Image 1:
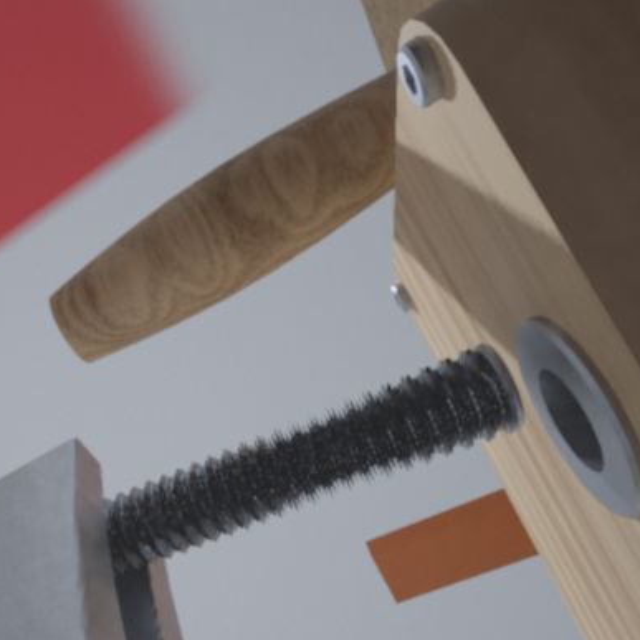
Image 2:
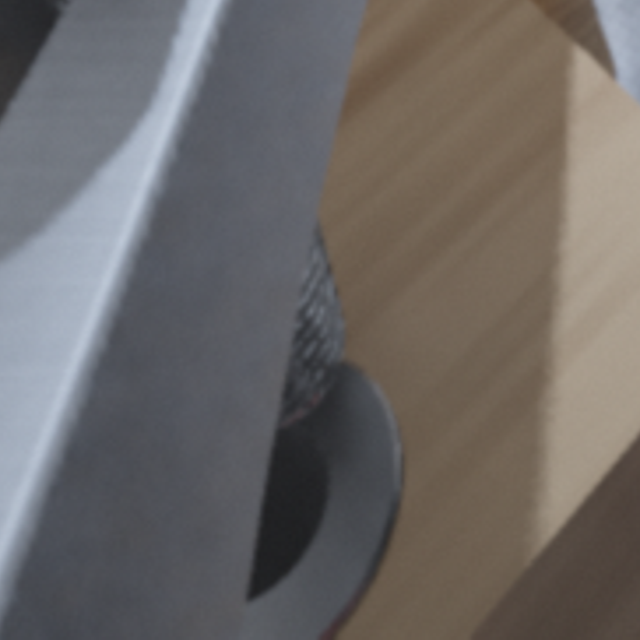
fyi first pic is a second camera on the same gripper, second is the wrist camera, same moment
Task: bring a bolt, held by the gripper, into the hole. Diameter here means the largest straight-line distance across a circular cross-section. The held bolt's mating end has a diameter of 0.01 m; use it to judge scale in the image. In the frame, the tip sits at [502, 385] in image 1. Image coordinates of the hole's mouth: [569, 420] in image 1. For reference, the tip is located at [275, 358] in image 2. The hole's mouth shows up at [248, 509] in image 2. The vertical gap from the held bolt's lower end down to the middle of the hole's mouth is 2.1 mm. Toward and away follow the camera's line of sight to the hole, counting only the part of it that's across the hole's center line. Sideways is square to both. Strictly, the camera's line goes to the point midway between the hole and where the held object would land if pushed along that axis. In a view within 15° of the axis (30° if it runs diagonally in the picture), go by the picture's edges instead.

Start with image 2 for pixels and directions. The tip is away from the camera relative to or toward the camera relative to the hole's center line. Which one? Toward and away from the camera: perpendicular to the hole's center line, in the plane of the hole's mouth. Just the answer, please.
away
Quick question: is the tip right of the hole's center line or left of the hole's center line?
right
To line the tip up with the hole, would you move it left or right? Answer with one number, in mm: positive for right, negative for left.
-5.3
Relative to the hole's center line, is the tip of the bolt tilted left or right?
left
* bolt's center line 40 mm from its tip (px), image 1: [147, 523]
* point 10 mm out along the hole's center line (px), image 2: [212, 446]
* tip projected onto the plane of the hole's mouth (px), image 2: [282, 371]
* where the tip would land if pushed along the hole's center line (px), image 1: [525, 375]
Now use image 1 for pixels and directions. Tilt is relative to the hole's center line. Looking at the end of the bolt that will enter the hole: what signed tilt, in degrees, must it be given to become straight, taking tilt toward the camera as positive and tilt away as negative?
2°
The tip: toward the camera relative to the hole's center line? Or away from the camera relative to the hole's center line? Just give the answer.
away
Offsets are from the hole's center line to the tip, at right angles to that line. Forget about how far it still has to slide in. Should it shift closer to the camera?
Yes
